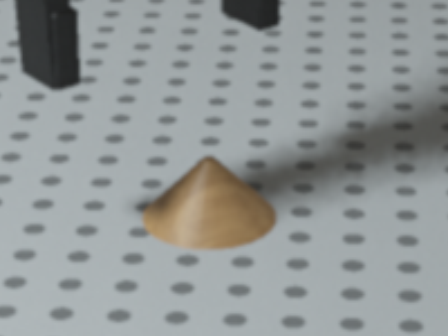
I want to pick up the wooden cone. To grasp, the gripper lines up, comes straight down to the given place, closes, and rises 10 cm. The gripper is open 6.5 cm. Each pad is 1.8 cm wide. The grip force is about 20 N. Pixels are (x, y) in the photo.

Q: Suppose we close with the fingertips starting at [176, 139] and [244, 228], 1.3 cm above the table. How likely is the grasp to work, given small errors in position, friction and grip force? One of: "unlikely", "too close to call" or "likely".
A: unlikely
